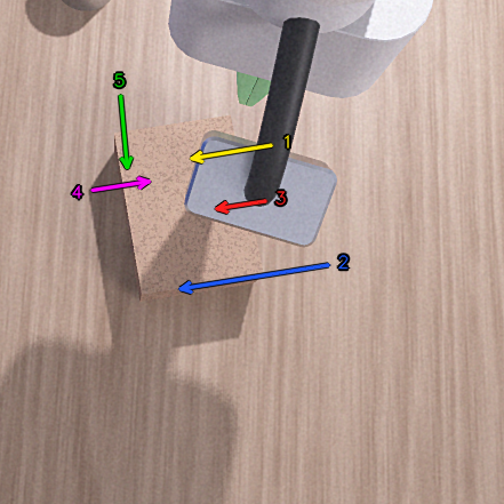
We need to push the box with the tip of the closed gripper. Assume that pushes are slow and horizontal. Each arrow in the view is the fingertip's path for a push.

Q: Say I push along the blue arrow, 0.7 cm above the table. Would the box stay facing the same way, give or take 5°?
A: No.
